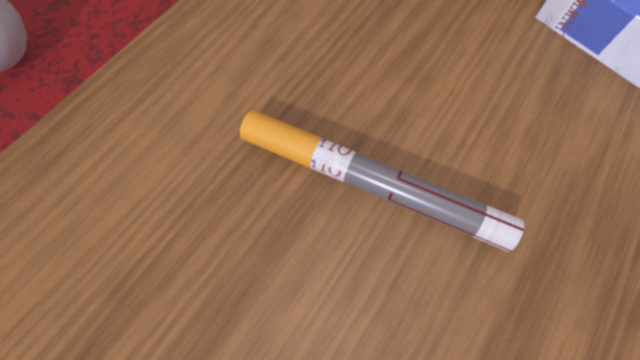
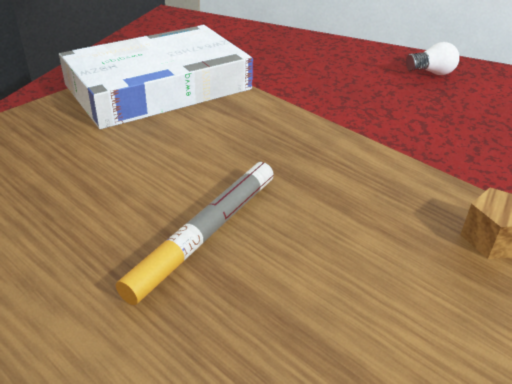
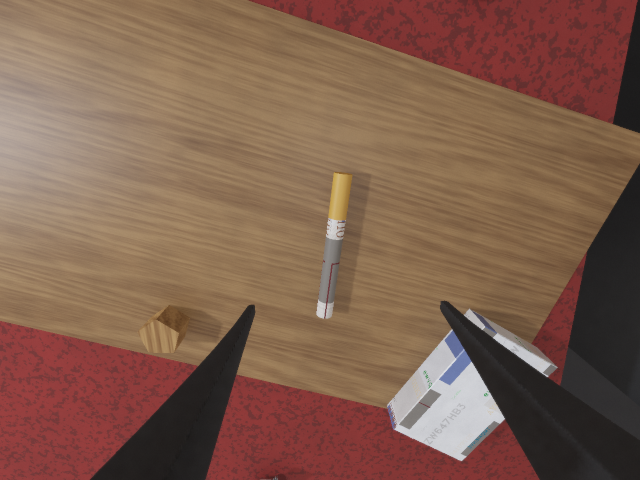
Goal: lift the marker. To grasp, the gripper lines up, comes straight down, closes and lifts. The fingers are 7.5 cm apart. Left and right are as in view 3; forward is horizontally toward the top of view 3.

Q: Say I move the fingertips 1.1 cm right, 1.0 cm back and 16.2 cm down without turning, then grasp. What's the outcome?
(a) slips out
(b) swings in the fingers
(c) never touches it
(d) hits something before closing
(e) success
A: e

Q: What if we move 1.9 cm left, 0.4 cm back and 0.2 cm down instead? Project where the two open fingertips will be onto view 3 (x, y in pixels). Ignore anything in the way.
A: [210, 315] and [390, 311]

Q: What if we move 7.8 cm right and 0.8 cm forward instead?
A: [450, 289] and [639, 285]
